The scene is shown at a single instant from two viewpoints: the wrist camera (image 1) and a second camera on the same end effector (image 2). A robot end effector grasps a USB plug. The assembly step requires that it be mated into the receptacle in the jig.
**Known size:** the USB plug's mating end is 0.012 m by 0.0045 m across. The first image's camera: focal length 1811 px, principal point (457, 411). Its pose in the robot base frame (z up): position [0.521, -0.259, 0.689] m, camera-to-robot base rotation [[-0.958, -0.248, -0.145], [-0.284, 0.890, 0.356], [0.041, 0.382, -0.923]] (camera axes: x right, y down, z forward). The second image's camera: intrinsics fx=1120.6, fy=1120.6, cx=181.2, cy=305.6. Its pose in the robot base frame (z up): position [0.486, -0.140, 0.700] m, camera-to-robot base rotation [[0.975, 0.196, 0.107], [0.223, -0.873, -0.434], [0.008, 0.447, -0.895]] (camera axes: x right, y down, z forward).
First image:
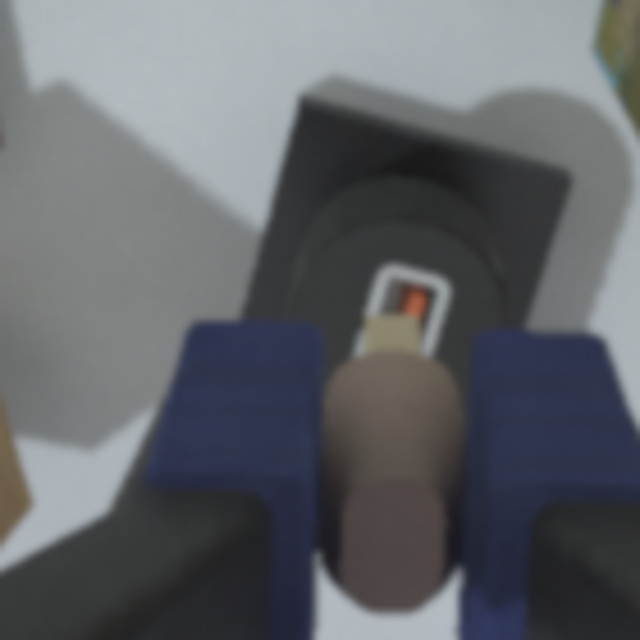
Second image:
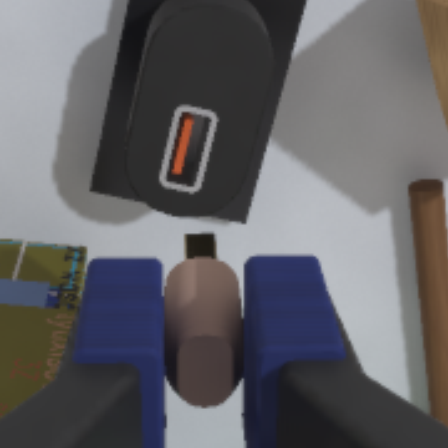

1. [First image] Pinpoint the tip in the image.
(389, 383)
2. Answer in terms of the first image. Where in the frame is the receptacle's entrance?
(397, 339)
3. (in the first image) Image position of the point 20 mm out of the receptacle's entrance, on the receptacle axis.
(399, 416)
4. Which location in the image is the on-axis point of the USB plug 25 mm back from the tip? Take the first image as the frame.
(392, 516)
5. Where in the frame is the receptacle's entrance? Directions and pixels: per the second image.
(188, 149)
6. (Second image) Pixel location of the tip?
(199, 270)
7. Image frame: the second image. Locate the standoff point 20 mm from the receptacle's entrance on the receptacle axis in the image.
(189, 191)
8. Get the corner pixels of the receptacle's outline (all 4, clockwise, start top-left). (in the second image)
(181, 110), (211, 117), (194, 187), (164, 181)
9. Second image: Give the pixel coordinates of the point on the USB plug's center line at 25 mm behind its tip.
(204, 353)
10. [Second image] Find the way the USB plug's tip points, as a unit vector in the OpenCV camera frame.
[-0.01, -0.45, 0.89]
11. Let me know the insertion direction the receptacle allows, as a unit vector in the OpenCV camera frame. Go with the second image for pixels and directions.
[-0.01, -0.45, 0.89]
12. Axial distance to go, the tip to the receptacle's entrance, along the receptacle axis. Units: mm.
31.8 mm
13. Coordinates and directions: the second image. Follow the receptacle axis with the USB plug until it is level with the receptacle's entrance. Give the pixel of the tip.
(195, 193)
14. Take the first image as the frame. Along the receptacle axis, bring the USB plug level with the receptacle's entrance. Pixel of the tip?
(387, 264)
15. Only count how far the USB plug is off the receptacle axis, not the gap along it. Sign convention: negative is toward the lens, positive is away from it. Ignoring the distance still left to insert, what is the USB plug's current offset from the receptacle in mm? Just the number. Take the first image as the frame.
-7.9
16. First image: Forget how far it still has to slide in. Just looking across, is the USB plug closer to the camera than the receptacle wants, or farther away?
closer
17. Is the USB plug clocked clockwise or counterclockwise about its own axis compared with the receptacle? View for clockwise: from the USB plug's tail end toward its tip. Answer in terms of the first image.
Counterclockwise
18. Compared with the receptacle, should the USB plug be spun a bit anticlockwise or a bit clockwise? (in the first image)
clockwise
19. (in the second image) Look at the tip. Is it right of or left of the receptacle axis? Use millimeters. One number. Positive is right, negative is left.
0.9
